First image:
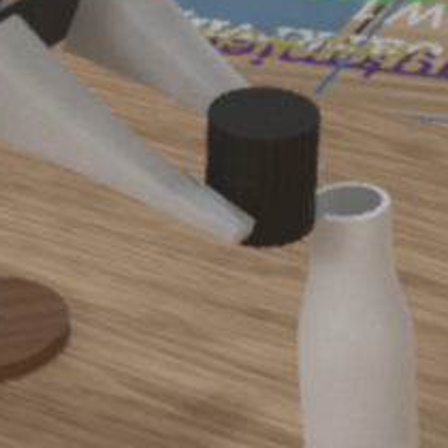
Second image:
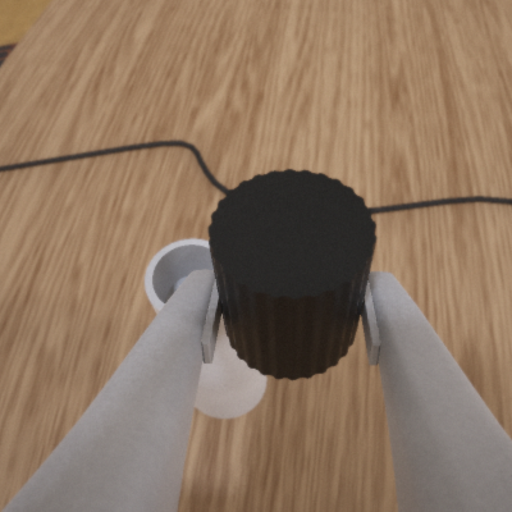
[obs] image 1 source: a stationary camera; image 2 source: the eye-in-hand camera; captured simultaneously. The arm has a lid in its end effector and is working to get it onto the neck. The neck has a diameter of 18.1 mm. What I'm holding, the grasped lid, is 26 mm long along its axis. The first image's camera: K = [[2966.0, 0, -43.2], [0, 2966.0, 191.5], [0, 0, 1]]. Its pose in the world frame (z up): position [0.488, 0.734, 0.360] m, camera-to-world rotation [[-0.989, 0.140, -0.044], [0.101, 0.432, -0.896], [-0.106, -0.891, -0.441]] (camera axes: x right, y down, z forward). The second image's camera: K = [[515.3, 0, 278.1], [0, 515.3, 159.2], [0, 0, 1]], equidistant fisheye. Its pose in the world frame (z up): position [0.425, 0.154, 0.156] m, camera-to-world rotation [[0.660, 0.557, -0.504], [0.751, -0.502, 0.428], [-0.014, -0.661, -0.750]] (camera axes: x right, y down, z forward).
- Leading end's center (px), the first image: (259, 219)
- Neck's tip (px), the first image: (348, 200)
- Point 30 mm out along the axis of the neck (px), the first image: (341, 74)
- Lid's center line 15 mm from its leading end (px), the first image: (262, 158)
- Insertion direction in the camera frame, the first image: [0.11, 0.89, 0.44]
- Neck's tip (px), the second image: (189, 276)
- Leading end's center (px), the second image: (291, 320)
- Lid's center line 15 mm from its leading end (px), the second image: (291, 272)
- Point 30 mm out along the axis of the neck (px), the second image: (158, 179)
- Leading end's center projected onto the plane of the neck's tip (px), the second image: (291, 326)
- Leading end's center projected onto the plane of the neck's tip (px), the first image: (260, 230)
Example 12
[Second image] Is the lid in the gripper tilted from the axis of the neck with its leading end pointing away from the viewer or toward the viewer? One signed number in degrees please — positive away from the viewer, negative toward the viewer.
-6
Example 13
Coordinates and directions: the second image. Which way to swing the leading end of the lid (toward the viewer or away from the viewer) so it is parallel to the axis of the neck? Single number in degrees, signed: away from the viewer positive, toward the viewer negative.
+6
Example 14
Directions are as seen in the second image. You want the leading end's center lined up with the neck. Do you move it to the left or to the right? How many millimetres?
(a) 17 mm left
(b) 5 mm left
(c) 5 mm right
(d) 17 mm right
a
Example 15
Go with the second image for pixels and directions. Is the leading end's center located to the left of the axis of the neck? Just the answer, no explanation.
No
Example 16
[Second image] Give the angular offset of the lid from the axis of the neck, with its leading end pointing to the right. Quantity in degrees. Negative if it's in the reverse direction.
-1
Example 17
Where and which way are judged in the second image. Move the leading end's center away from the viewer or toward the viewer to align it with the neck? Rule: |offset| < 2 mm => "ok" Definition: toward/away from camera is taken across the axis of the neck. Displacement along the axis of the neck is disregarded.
Away
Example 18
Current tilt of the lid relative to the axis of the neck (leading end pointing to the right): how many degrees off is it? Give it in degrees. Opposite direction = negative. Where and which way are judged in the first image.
-5
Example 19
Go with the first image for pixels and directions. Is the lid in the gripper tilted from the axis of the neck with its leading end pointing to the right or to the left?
Left
